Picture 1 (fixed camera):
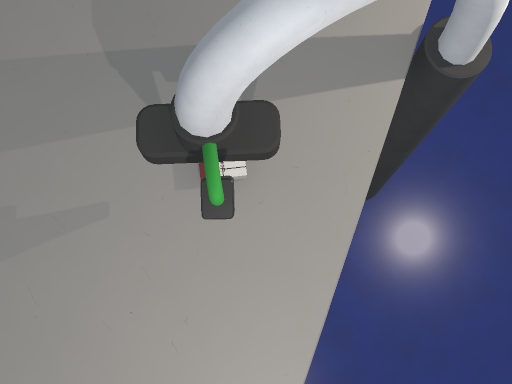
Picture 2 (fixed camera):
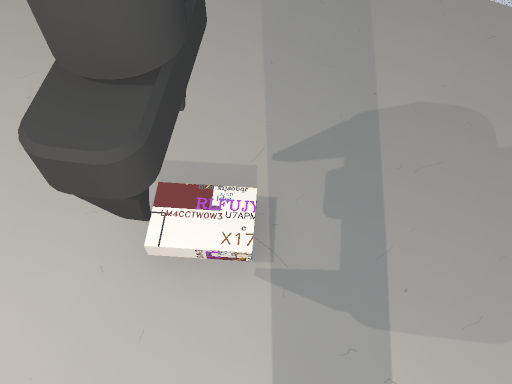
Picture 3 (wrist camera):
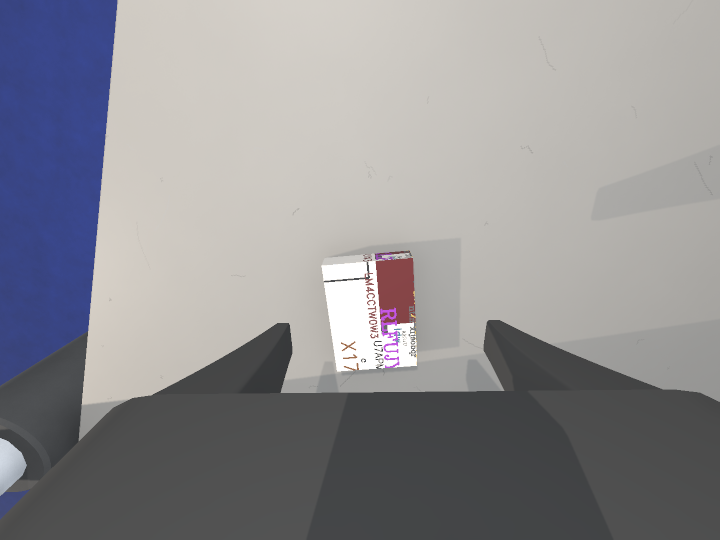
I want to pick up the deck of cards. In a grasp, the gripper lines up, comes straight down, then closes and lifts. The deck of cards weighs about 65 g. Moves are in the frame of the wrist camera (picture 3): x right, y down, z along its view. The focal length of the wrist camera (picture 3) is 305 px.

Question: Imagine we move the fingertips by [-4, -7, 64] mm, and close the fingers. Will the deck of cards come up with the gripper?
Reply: No

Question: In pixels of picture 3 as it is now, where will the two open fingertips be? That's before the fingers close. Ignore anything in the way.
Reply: [306, 305] and [439, 303]

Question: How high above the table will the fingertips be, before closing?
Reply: 19 mm

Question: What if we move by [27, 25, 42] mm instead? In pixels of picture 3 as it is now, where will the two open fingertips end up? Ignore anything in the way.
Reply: [352, 363] and [501, 362]

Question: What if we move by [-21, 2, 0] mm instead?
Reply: [245, 340] and [438, 338]

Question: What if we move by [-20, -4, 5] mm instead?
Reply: [252, 326] and [439, 323]

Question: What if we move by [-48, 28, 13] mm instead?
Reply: [202, 387] and [378, 386]
